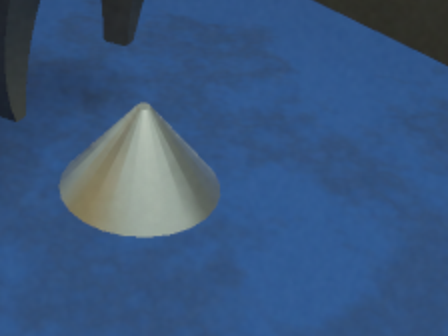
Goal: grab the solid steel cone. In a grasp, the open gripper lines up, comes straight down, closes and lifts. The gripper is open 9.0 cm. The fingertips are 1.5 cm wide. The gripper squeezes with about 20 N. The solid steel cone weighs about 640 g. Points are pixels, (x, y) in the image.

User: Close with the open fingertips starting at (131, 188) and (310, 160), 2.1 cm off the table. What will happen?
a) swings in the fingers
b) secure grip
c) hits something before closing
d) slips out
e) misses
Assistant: e
